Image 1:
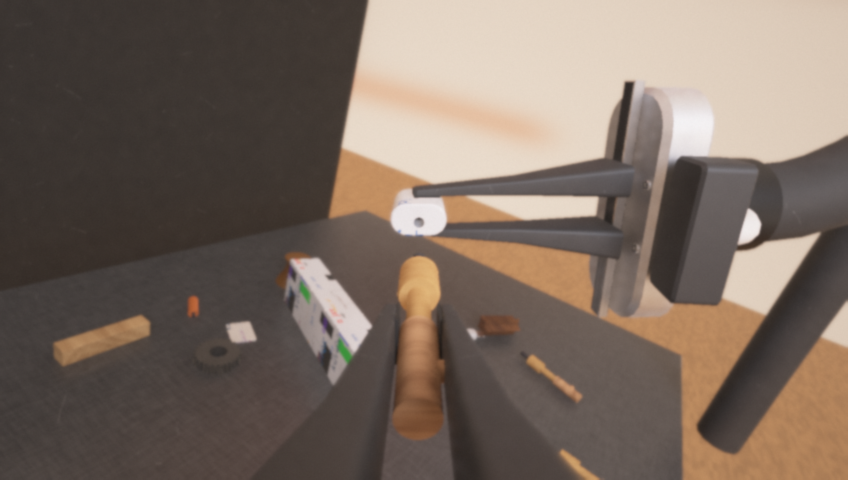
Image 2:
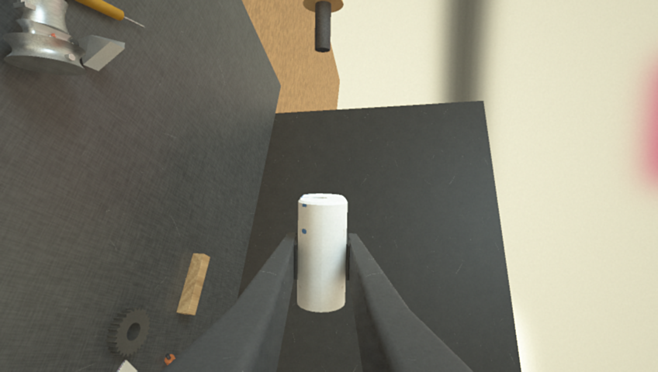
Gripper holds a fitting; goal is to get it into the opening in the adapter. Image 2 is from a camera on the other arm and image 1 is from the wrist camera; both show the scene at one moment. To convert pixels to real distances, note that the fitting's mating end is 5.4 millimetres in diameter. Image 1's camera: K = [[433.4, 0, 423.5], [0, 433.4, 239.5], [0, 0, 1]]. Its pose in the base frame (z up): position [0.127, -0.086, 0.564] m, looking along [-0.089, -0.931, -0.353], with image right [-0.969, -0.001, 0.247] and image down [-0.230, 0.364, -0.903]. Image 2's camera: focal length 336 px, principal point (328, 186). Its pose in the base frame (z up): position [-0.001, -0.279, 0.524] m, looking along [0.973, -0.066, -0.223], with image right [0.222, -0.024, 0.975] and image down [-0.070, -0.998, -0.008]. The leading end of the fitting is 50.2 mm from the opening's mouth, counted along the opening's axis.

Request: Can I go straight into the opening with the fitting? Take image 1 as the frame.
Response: Yes. It's lined up and straight, so guide it straight in.
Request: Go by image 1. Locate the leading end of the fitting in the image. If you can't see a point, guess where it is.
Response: (419, 259)
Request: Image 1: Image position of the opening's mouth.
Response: (419, 222)
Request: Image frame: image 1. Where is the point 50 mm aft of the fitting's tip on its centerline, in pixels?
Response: (418, 324)
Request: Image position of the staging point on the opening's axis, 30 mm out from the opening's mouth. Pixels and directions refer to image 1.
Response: (419, 242)
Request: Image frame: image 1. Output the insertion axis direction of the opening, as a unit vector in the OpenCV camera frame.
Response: [-0.01, -0.32, 0.95]
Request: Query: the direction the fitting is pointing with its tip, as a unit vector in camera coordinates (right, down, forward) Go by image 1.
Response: [-0.01, -0.32, 0.95]
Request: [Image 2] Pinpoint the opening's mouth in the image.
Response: (319, 197)
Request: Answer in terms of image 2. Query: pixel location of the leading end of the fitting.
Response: (322, 50)
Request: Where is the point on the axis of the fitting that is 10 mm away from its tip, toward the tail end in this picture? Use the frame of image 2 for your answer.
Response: (323, 19)
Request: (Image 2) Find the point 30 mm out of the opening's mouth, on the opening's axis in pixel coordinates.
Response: (320, 110)
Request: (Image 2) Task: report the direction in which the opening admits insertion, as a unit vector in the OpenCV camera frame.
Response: [-0.02, 1.00, 0.08]
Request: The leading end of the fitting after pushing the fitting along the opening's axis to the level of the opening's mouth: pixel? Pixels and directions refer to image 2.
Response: (319, 197)
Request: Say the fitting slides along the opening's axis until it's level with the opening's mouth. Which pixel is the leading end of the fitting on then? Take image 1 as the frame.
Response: (419, 222)
